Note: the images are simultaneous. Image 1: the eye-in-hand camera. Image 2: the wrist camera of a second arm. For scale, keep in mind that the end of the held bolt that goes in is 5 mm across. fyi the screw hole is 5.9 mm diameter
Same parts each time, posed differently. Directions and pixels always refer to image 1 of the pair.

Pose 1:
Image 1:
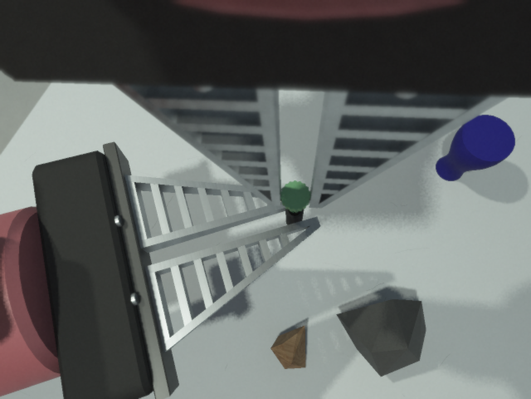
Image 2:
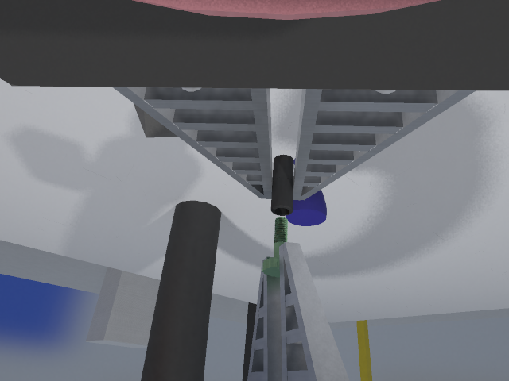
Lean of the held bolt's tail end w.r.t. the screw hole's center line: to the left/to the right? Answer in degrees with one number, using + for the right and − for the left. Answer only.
0

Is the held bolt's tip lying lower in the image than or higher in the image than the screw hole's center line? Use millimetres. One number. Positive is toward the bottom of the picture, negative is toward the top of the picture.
0
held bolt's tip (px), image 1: [294, 207]
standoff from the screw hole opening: 4 mm

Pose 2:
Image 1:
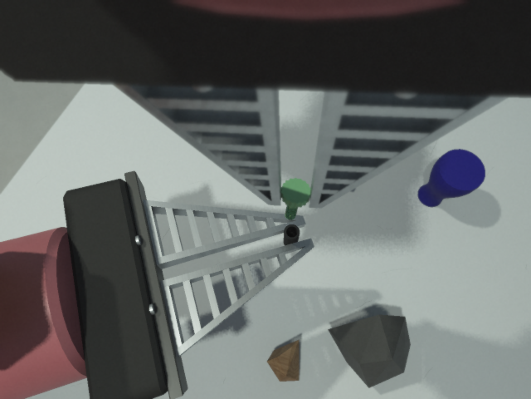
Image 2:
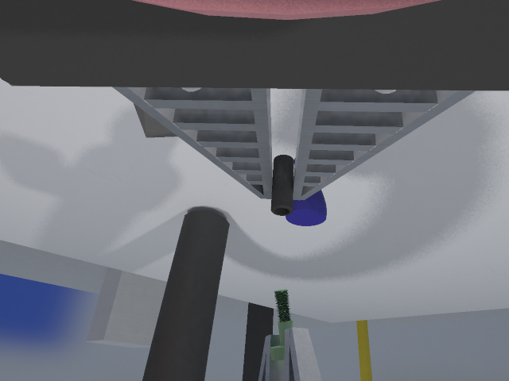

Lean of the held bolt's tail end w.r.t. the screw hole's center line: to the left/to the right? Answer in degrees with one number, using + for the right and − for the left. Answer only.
5

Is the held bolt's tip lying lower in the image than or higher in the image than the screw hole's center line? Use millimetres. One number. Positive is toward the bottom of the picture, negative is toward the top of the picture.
0
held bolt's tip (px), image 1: [290, 215]
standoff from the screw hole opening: 30 mm

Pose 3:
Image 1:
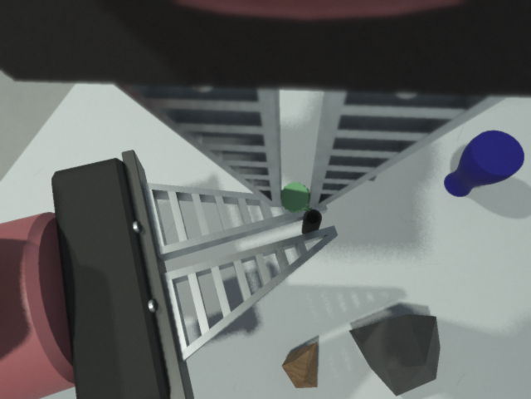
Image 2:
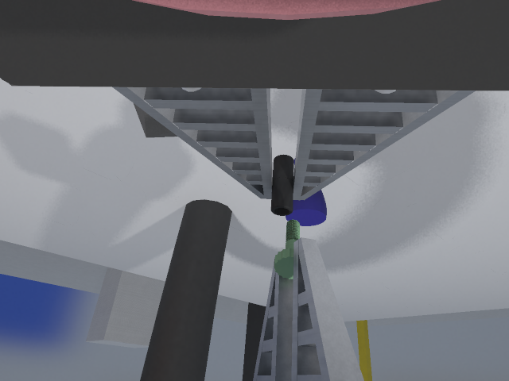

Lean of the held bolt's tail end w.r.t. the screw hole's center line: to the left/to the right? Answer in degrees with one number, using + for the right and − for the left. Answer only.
-16

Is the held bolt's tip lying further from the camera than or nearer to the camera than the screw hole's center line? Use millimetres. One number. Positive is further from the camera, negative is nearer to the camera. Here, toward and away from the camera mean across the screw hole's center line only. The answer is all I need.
3
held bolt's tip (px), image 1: [307, 205]
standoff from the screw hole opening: 6 mm

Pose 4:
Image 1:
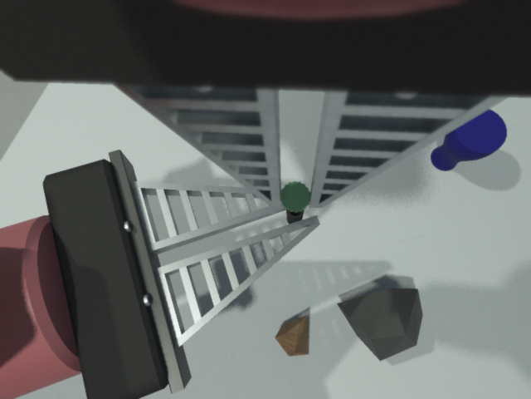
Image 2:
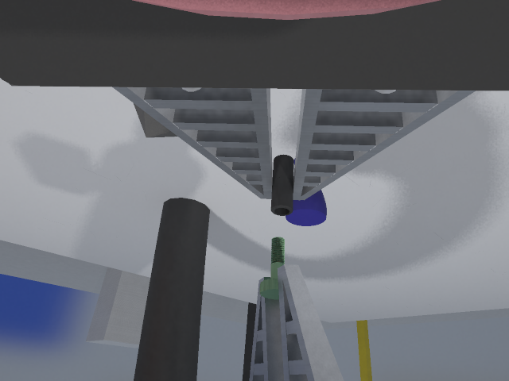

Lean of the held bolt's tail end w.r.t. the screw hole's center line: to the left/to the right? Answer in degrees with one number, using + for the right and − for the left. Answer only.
-4

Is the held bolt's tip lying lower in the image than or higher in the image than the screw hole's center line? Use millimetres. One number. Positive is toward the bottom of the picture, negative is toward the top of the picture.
1
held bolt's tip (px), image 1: [297, 206]
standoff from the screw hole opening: 11 mm

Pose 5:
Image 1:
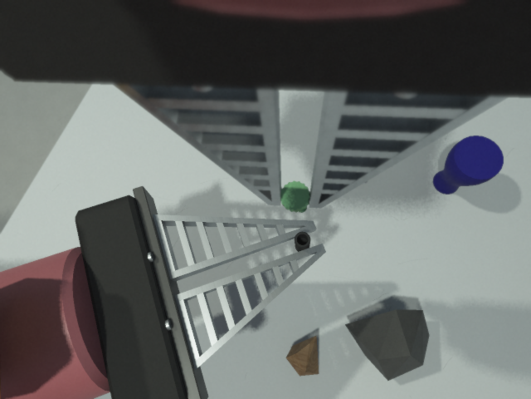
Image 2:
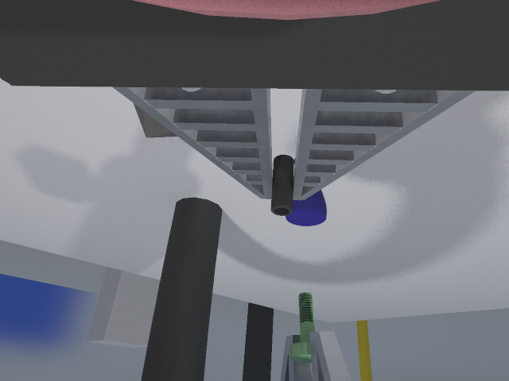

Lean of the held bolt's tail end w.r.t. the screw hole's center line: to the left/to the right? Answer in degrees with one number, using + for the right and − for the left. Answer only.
-8

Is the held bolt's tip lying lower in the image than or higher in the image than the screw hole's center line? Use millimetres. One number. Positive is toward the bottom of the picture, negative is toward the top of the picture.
-10
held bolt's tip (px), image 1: [301, 207]
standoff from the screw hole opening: 30 mm

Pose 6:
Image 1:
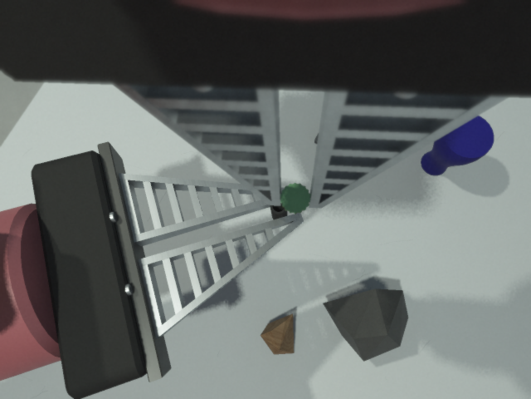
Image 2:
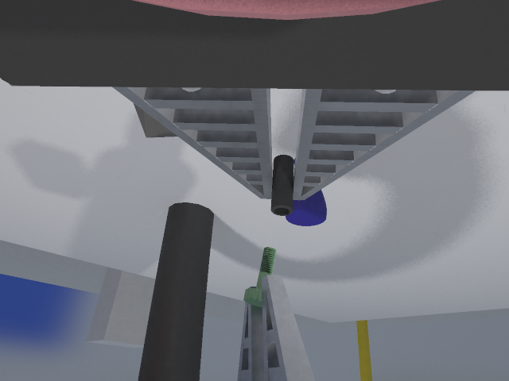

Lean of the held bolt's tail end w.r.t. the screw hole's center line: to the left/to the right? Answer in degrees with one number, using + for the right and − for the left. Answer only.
1

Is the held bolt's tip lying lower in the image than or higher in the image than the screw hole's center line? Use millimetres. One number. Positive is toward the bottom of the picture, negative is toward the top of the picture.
2
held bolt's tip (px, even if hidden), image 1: [293, 203]
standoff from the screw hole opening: 13 mm
